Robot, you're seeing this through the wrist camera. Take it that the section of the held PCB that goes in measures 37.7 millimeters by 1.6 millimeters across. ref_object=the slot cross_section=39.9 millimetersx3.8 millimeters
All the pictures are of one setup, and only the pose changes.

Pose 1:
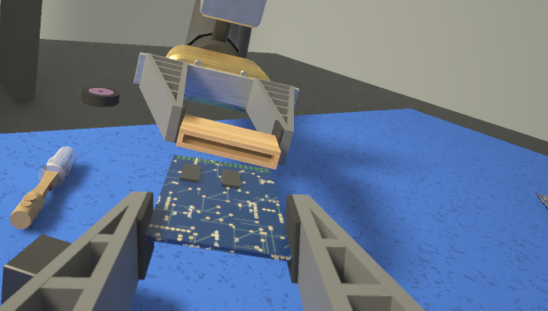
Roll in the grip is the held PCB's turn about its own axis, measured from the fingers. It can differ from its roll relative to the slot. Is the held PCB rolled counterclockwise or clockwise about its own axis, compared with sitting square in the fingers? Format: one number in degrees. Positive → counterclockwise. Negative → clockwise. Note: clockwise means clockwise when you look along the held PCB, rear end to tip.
-8
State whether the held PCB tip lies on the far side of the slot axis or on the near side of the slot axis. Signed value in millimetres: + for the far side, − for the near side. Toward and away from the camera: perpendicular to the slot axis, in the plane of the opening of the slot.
0
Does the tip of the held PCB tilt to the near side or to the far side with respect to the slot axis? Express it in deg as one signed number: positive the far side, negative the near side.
0
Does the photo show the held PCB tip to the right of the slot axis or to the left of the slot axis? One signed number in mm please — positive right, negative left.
-2
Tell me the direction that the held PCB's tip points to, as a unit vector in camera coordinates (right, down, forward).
[0.03, -0.19, 0.98]

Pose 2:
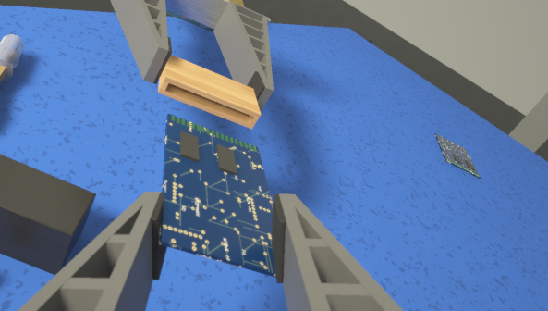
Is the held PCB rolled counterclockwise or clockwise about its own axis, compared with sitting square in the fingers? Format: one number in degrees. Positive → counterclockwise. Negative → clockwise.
-27
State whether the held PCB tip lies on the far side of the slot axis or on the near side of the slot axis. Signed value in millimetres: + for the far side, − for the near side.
0
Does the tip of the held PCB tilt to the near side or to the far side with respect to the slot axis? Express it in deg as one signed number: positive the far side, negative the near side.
0
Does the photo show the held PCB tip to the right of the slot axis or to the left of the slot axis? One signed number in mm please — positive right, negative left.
0
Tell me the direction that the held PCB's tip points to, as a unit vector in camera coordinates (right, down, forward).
[-0.07, -0.47, 0.88]

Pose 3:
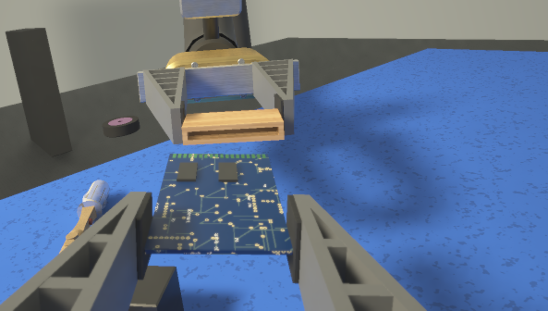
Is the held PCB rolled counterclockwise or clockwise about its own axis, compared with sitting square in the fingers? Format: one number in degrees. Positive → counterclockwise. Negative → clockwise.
0
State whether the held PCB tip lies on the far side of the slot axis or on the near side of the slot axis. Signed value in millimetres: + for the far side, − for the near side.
2
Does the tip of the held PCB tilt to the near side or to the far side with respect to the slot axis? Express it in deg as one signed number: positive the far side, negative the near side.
-4
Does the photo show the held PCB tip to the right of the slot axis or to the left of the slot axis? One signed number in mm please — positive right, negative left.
-6
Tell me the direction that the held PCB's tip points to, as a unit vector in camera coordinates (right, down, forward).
[0.00, -0.26, 0.97]

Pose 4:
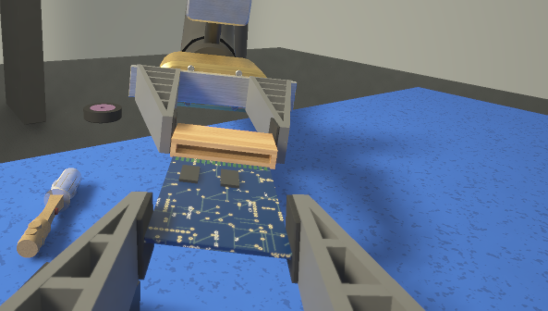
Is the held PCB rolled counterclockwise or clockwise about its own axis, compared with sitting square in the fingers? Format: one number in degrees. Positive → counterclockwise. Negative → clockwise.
-6
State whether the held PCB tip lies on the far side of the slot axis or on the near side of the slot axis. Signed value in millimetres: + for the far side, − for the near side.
-1
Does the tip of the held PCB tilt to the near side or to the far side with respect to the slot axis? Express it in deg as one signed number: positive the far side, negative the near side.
0
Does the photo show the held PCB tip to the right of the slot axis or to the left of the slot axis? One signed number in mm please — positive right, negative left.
-1
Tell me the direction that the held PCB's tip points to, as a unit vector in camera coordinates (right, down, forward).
[0.02, -0.19, 0.98]

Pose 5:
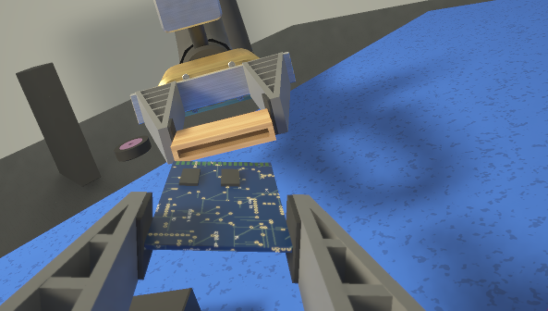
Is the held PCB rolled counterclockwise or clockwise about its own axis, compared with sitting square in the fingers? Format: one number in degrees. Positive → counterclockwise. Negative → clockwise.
0
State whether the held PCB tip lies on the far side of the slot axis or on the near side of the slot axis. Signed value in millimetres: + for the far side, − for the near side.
3
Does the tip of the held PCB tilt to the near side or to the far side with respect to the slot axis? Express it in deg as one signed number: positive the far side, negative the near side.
0
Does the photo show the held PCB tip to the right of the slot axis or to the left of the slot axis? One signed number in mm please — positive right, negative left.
0
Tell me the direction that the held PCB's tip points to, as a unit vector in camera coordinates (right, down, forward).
[0.03, -0.19, 0.98]

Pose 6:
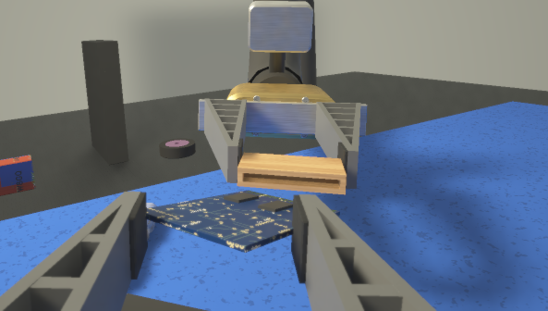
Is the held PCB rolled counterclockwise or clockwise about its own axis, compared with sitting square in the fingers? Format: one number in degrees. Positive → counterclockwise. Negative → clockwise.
-6
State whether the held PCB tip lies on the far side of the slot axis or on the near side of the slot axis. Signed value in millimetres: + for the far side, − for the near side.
1
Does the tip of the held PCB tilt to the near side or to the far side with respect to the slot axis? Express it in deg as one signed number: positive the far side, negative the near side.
12
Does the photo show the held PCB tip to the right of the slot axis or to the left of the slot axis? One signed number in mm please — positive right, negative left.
0
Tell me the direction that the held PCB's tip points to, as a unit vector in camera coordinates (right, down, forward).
[0.61, 0.10, 0.79]

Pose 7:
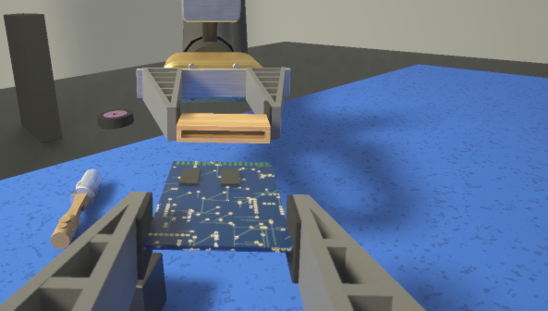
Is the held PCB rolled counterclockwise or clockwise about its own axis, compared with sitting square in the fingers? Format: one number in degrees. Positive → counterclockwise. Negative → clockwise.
0
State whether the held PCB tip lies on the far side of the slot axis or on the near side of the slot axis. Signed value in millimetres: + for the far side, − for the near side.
0
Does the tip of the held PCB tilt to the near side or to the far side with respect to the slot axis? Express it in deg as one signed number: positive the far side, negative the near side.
0
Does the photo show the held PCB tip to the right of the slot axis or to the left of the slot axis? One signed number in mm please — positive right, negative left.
0
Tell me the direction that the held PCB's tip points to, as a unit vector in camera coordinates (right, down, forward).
[0.03, -0.19, 0.98]

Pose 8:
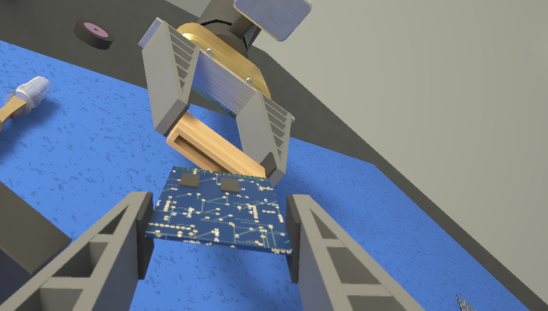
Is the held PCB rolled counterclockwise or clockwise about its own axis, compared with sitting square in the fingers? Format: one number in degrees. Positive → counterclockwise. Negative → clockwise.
-6
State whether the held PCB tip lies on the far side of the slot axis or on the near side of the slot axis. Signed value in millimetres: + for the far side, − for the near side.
1
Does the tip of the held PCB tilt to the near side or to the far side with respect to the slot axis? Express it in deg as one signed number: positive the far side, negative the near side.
8
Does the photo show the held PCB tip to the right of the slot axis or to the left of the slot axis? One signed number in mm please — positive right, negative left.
2
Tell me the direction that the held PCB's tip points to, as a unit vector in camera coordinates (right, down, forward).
[0.02, -0.09, 1.00]
